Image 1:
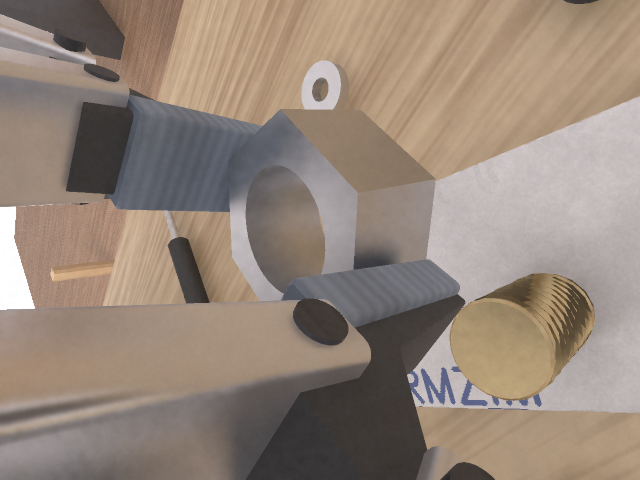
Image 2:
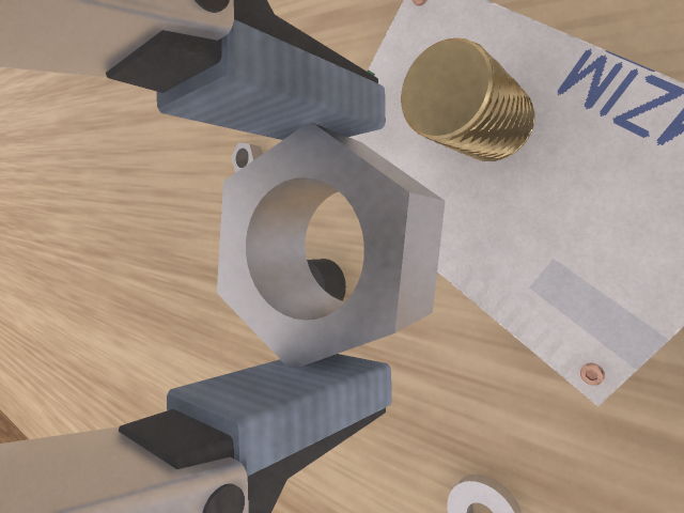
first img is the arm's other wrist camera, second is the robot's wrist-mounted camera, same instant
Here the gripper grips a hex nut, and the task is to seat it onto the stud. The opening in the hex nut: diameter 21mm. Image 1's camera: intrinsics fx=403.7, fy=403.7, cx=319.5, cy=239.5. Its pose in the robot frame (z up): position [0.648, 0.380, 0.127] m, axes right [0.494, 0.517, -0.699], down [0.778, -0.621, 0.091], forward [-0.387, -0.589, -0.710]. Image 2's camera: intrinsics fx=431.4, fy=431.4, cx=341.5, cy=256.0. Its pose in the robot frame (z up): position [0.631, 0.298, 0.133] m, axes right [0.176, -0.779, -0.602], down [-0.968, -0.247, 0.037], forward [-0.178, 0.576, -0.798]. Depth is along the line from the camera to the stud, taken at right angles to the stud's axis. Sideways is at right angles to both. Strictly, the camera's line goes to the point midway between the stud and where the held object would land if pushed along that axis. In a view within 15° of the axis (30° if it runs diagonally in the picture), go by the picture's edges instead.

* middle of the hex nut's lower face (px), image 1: [355, 215]
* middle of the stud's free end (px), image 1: [496, 349]
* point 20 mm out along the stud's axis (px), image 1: [445, 387]
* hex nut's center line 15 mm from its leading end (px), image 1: [290, 230]
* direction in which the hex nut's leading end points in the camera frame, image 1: [0.75, -0.20, 0.63]
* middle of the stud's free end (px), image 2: [442, 88]
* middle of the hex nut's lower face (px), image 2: [353, 246]
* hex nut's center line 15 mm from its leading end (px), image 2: [307, 248]
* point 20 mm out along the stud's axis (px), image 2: [390, 54]
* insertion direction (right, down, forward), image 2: [0.60, -0.04, 0.80]
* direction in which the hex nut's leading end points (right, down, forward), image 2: [0.48, -0.05, 0.87]
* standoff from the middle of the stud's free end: 17 mm
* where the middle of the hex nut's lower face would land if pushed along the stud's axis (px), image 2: [398, 244]
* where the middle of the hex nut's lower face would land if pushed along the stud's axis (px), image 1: [405, 211]
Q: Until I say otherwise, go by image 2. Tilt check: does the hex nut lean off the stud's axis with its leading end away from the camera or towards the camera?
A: away
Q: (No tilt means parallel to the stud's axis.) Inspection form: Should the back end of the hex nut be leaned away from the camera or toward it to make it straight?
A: The back end should be leaned 8° away from the camera.
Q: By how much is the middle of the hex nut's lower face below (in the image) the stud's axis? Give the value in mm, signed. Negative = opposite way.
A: 32
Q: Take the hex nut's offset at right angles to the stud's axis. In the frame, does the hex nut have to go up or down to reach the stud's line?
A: It has to go up in the frame.
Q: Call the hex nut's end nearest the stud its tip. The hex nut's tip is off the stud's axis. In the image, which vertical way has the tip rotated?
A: Down
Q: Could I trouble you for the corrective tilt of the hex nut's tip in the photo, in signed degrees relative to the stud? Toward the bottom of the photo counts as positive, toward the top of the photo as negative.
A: -2°
